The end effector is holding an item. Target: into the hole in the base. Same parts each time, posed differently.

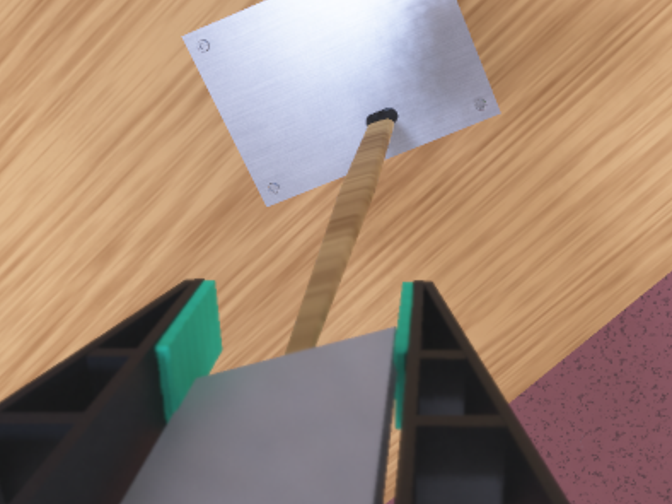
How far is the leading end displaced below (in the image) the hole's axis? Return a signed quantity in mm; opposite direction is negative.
1.5
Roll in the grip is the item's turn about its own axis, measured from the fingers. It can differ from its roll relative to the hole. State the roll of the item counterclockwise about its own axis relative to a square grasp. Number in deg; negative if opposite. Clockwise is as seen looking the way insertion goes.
17
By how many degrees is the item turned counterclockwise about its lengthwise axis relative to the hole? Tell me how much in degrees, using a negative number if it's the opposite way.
-6
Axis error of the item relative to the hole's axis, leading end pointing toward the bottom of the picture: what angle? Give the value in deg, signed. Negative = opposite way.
-4
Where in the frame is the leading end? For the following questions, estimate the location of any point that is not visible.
(381, 123)

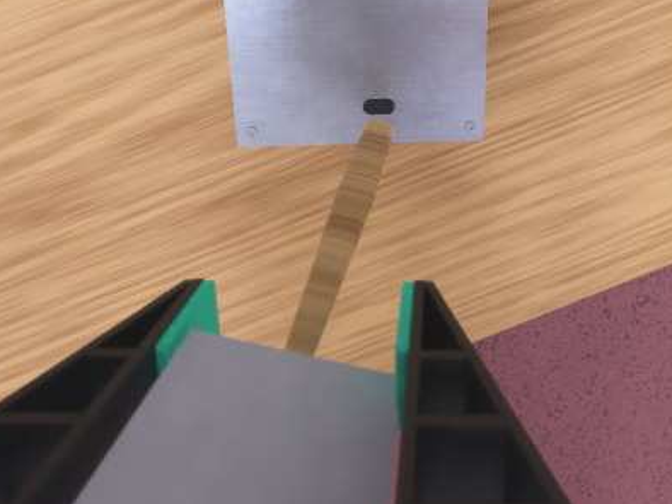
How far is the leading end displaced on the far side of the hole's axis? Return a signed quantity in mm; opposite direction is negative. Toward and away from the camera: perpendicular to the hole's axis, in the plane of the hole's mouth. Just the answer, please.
3.0
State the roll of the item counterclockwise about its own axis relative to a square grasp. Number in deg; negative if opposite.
-14
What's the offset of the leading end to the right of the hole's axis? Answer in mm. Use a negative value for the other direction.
0.4
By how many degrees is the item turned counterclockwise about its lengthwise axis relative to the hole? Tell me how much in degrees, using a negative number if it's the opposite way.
-14
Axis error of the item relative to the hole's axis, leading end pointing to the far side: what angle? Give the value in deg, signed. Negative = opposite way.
1
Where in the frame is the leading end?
(381, 123)
